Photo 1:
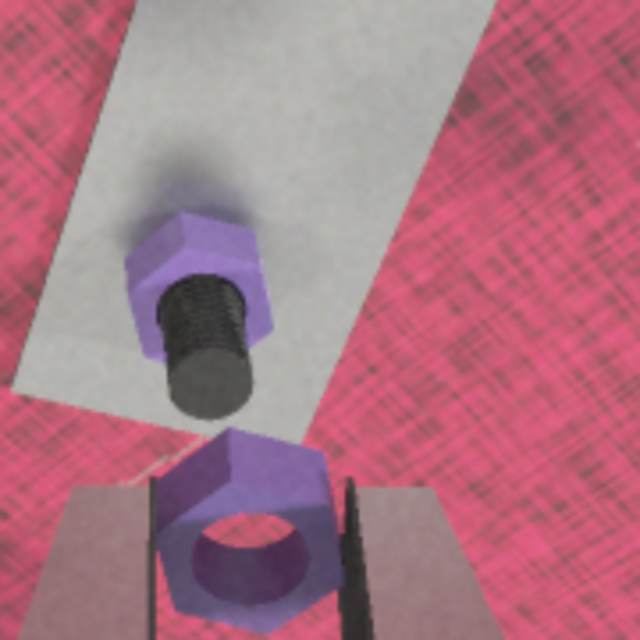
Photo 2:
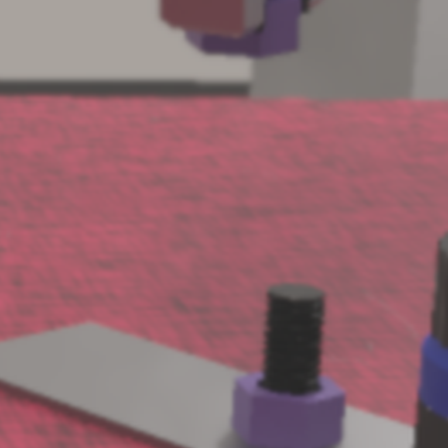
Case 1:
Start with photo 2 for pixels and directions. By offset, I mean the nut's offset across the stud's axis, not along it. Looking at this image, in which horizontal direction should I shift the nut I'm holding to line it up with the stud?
To the right.
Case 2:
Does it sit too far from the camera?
Yes.
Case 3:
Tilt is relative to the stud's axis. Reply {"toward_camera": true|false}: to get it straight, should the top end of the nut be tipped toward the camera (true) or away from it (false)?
{"toward_camera": false}
